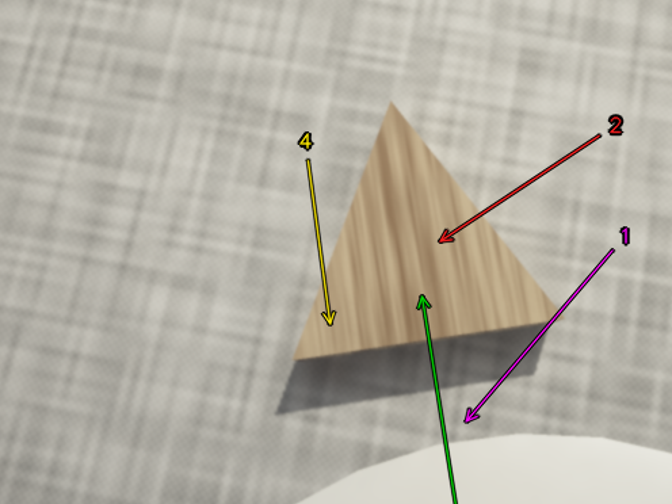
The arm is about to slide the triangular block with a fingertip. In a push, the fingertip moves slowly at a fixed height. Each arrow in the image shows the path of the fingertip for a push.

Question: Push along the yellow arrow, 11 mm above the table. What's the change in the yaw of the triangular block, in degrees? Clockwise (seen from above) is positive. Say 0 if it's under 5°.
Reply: -19
